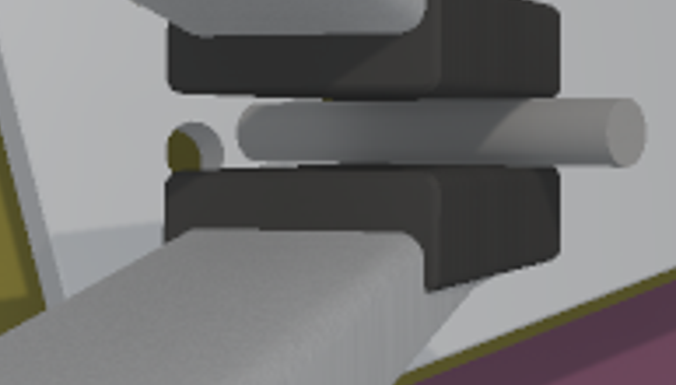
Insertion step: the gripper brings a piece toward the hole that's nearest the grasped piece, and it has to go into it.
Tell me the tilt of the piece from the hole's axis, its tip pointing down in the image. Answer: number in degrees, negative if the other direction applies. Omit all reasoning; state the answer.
-12
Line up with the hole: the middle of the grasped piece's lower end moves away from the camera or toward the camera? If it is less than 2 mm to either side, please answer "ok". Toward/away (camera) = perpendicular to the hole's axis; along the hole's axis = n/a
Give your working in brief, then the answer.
Tip at (258, 132), hole at (195, 153)
Gap along the axis ≈ 16.6 mm
Pushed straight in, it lands at (187, 154)
Its miss has a component of 7.2 px toward the camera
Scale that way ≈ 8.05 px/mm
Offset = 7.2 / 8.05 = 0.9 mm
Final answer: ok
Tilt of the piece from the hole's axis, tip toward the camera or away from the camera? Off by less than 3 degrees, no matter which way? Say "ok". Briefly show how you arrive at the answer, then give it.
If it were straight, the piece would be seen about 30° from end-on
It's seen about 43° from end-on
Its rear end leans 43 - 30 = 13° away from the camera, so its tip points toward the camera
Final answer: toward
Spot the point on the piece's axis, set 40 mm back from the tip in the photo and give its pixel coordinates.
(561, 132)
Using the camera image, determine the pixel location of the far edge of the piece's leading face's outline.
(279, 124)
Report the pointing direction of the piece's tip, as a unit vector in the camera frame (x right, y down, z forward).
[-0.80, 0.05, 0.60]
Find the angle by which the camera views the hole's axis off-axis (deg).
28 degrees
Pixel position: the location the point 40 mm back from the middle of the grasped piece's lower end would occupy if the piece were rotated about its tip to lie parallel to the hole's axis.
(476, 64)
